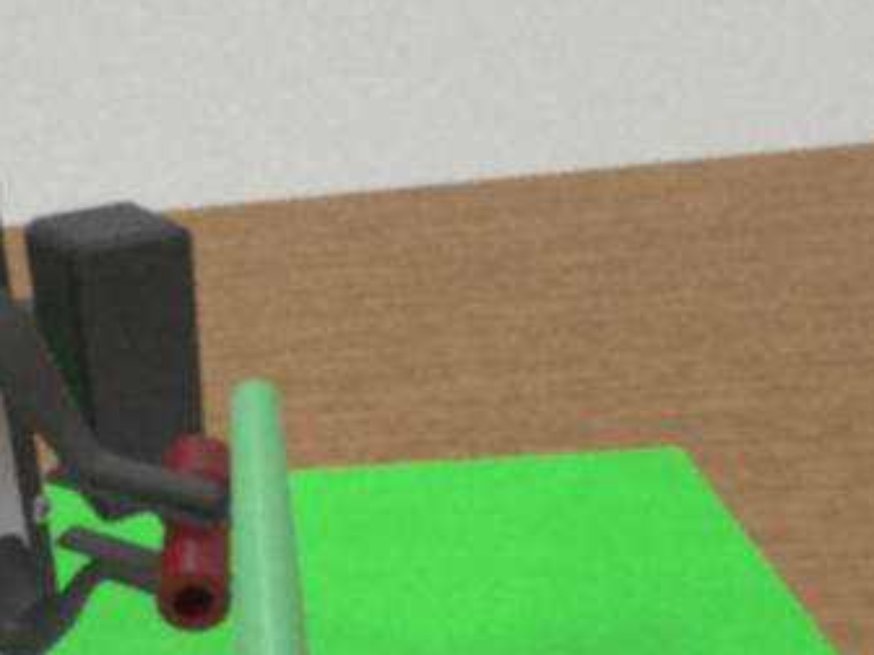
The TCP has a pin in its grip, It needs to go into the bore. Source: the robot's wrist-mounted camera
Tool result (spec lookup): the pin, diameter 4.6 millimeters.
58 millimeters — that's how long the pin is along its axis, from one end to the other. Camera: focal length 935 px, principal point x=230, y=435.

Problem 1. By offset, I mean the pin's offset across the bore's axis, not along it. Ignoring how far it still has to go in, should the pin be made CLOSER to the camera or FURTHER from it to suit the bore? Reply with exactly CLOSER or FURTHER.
FURTHER
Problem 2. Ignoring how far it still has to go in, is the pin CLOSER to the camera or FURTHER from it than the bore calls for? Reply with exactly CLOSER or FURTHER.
CLOSER
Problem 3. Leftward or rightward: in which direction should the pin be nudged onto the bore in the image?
Leftward
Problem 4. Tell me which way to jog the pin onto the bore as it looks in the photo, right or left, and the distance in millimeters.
Left, 6.1 millimeters
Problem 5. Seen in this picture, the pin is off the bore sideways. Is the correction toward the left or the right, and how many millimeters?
Toward the left, 6.1 mm
